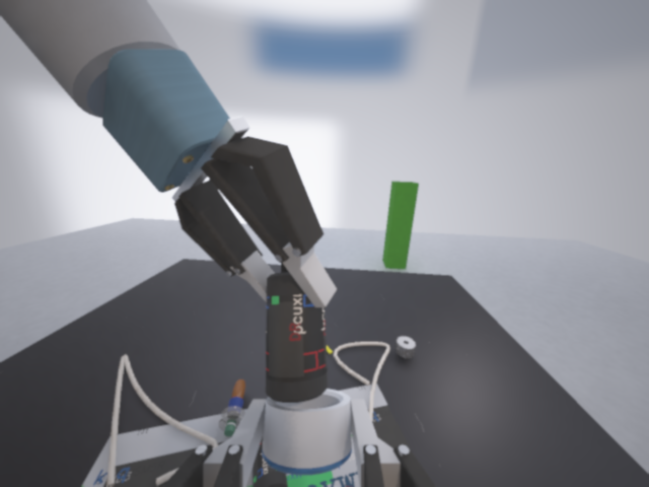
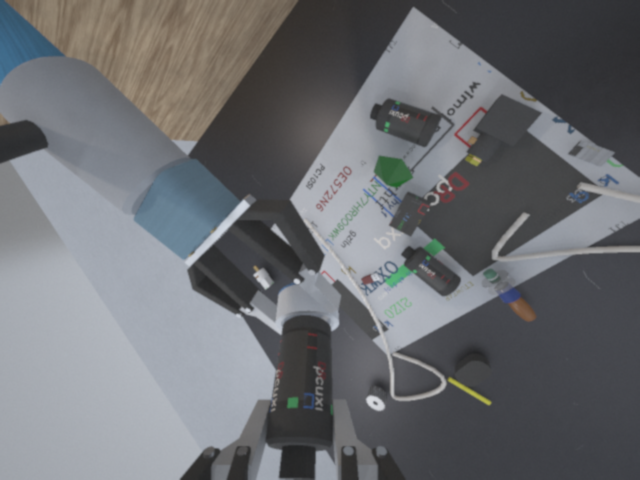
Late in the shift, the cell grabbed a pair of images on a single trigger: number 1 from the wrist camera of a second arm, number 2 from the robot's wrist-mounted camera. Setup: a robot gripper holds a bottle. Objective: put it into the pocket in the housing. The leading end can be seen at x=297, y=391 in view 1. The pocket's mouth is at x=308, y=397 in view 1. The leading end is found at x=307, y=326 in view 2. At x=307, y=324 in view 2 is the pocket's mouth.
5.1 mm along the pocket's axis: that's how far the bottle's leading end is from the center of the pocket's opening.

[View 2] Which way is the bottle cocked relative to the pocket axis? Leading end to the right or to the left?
right
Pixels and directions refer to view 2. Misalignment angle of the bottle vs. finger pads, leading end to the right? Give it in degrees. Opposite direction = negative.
1
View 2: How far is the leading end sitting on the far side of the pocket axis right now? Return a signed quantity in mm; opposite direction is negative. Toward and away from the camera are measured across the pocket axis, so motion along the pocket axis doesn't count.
-9.2
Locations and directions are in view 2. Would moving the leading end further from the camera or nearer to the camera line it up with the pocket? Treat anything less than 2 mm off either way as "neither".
further
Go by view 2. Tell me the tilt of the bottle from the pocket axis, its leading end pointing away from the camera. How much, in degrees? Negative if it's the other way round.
6
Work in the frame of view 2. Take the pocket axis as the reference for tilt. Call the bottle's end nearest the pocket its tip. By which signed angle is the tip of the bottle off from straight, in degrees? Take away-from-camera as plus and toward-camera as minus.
+6°
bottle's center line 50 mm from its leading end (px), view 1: x=295, y=306
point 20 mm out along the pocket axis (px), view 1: x=309, y=362
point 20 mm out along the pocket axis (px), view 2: x=307, y=350
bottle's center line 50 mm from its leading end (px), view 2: x=301, y=402
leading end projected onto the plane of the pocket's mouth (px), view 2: x=307, y=319
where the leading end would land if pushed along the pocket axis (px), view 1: x=296, y=400
